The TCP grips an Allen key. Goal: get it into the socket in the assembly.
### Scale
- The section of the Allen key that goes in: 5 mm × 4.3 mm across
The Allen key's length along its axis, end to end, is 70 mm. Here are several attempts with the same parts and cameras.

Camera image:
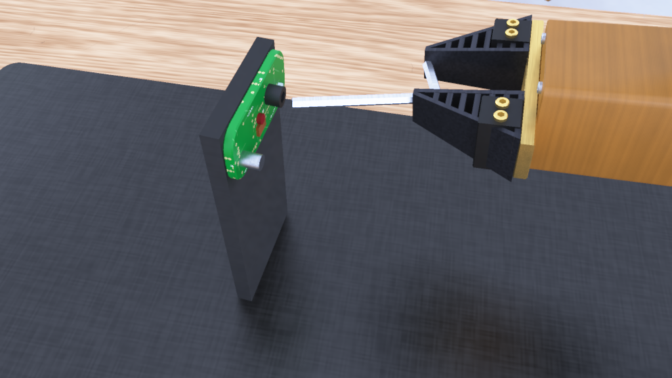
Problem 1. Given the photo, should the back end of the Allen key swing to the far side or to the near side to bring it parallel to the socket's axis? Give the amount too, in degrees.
16.6° to the near side

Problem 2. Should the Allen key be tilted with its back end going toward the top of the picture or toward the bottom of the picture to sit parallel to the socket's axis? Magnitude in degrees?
13.6° down

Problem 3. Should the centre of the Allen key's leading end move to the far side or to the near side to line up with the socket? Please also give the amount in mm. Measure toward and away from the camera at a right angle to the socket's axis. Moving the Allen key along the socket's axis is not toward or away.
2.0 mm to the near side

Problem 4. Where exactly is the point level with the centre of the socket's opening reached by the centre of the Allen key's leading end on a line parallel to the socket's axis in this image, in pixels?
[283, 101]

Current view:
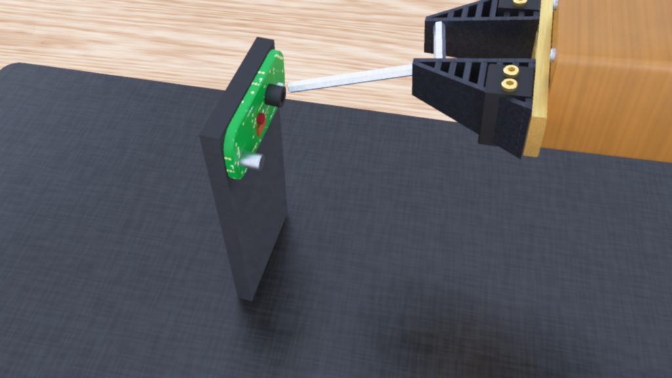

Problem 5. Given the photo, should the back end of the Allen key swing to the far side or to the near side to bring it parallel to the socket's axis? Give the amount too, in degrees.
6.3° to the far side

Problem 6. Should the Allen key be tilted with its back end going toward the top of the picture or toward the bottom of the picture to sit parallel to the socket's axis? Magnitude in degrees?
18.0° down

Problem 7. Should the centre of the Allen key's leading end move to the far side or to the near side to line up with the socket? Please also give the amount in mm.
2.6 mm to the near side

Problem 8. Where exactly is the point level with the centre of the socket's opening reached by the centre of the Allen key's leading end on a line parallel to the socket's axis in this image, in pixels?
[286, 87]

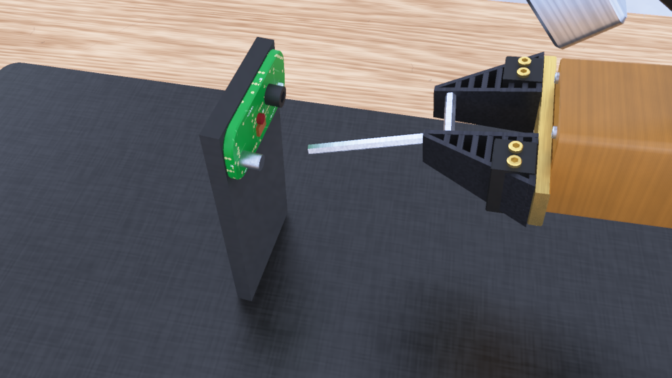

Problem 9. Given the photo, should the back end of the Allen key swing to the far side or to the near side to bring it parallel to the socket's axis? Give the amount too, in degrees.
11.6° to the far side

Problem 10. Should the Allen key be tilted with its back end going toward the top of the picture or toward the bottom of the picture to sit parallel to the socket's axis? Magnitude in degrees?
16.7° down

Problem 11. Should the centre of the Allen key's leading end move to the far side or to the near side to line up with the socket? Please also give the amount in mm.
21.3 mm to the near side

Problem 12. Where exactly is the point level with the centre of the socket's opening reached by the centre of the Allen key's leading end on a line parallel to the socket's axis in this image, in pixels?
[285, 144]

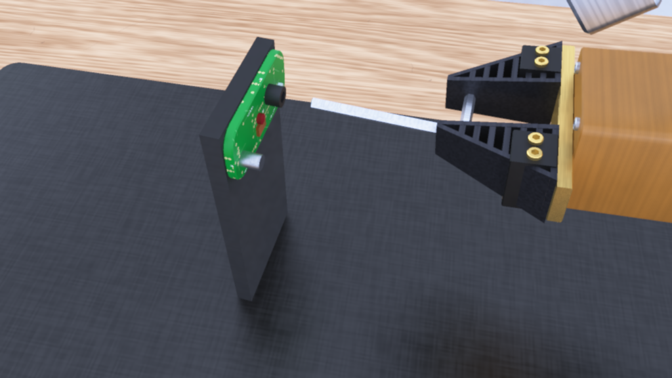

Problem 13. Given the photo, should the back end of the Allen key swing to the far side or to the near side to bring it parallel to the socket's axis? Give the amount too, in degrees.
0.0°

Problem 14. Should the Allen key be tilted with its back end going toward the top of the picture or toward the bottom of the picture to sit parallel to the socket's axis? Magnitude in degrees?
0.0°

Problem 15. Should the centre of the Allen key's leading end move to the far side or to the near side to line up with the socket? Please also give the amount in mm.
0.0 mm

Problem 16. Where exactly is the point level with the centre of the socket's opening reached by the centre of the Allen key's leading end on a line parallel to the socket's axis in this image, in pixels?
[282, 97]

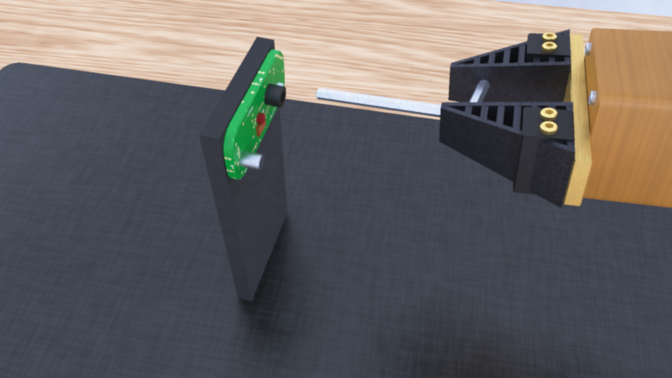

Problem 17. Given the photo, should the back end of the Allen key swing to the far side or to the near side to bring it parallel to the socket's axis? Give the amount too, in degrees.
14.4° to the far side

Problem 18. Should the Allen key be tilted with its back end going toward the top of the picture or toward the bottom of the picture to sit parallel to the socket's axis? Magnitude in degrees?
2.7° down

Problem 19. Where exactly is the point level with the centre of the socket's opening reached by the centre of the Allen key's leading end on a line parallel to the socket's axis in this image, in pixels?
[284, 86]

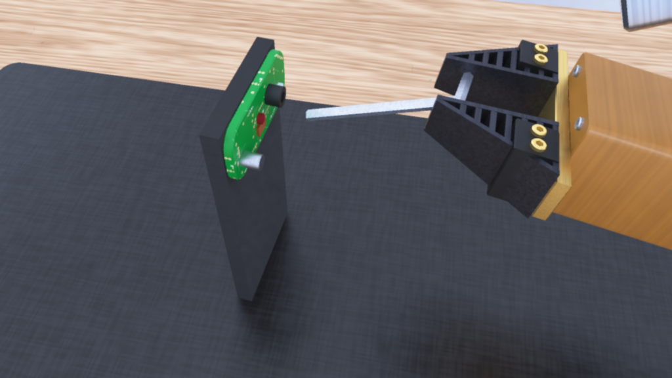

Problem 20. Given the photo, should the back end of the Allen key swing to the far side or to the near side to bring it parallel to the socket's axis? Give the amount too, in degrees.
14.9° to the far side

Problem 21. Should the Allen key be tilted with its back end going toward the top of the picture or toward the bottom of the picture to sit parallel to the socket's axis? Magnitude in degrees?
15.1° down

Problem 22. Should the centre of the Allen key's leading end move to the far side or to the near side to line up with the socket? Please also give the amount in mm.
0.7 mm to the near side

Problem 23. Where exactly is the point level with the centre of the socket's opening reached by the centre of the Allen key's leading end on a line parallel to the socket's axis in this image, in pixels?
[280, 109]
